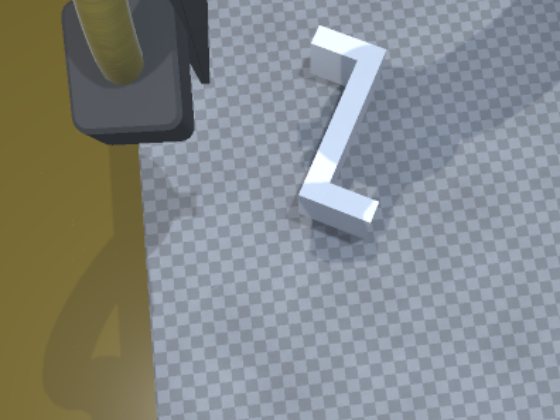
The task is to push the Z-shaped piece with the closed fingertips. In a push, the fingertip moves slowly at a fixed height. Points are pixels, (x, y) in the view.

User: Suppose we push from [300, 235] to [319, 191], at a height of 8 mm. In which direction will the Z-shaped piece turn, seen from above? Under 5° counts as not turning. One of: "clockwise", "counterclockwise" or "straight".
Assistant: straight
